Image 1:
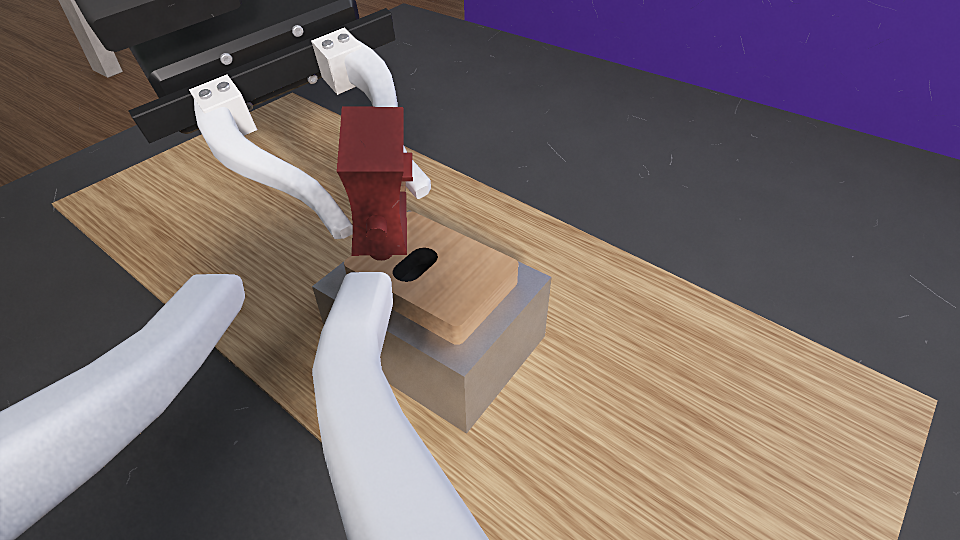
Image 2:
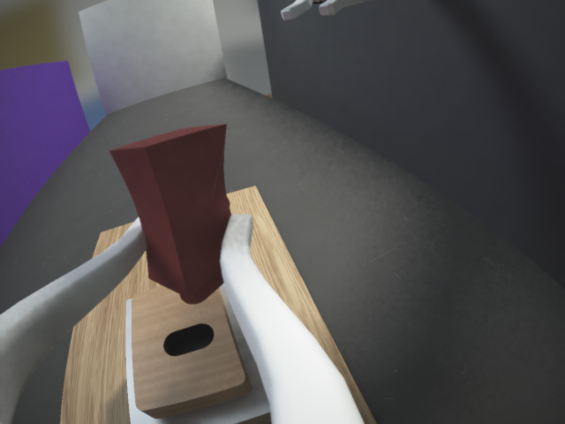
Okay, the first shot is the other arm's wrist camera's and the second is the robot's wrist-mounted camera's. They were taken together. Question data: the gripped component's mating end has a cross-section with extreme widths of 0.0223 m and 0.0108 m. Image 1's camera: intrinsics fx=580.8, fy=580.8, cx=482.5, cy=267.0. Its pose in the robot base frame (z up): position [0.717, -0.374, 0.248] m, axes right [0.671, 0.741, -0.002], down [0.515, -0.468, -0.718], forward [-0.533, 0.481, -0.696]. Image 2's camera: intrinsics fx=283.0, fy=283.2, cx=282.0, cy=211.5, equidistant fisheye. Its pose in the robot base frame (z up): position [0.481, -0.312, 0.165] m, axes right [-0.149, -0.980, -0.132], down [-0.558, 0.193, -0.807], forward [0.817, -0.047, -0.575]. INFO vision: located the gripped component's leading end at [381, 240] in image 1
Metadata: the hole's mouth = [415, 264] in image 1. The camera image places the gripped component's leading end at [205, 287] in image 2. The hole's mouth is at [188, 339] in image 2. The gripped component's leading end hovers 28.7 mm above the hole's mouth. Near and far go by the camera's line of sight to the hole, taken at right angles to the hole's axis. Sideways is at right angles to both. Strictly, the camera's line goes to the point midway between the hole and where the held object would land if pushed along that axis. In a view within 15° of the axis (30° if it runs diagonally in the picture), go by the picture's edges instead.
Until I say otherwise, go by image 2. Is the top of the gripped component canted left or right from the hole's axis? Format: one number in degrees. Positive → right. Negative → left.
8.6
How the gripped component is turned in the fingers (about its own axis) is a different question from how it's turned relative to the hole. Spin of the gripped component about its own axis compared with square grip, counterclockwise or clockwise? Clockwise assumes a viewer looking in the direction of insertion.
Clockwise
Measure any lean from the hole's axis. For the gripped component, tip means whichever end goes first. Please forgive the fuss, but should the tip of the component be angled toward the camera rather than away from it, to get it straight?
No
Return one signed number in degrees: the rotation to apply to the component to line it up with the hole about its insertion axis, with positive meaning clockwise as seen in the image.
40.4
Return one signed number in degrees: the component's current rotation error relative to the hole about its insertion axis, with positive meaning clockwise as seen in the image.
-40.4
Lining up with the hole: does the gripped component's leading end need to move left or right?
Left
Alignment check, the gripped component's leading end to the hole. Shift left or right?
Left
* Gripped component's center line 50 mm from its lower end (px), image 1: [373, 152]
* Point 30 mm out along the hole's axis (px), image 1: [409, 214]
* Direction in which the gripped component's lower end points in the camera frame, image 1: [-0.08, 0.57, 0.81]
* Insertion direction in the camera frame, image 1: [0.00, 0.72, 0.70]
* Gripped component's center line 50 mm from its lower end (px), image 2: [172, 157]
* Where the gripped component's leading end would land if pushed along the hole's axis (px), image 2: [225, 326]
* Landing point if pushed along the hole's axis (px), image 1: [389, 287]
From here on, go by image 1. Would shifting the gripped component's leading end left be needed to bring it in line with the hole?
No
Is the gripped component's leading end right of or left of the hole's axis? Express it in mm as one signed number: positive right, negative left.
-13
